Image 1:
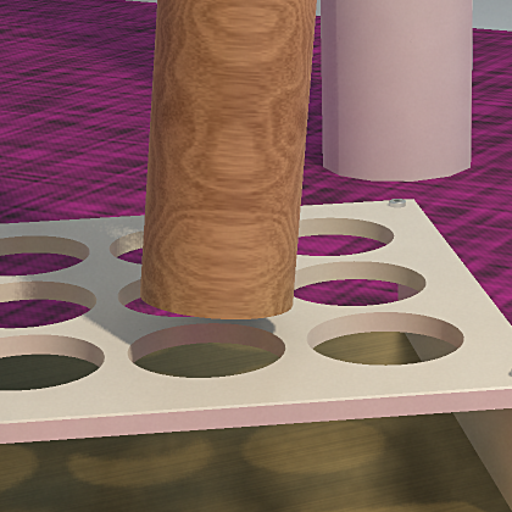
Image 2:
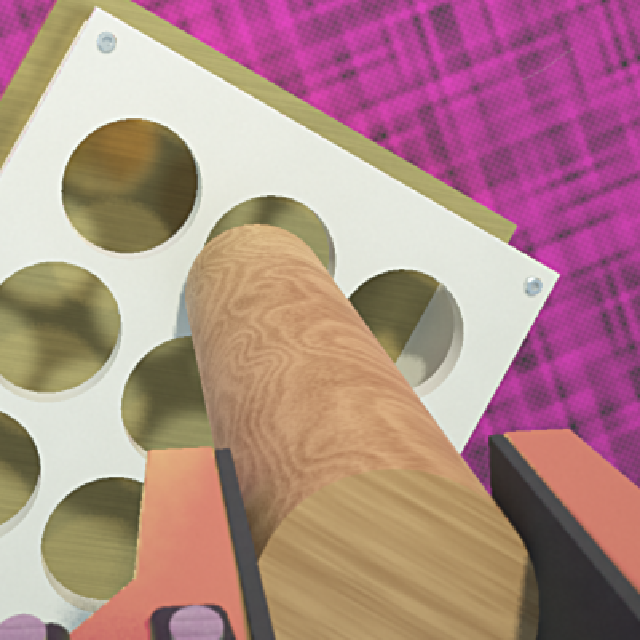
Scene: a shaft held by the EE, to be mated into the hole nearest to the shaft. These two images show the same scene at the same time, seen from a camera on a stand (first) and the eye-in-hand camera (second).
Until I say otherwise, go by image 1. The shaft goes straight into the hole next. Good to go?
Not yet. Tilt the shaft's tail end 6° to the left and 4° nearer to the camera, pivoting on its leading end. Move the shaft 2 mm to the left and 6 mm nearer to the camera. Then guide it straight in.
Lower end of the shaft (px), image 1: (216, 299)
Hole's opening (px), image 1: (206, 349)
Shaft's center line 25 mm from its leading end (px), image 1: (224, 180)
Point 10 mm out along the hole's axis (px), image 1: (204, 303)
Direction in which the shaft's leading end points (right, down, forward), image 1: [-0.07, 0.97, 0.23]
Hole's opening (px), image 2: (268, 264)
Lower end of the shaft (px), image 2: (256, 294)
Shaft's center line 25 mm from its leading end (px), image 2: (277, 343)
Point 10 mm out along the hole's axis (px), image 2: (282, 279)
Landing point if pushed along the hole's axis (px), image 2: (245, 281)
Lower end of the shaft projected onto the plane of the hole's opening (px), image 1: (217, 338)
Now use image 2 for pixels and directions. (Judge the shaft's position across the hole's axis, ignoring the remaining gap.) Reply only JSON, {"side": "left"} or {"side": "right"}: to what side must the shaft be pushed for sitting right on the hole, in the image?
{"side": "right"}
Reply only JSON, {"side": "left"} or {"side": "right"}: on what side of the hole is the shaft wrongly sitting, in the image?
{"side": "left"}
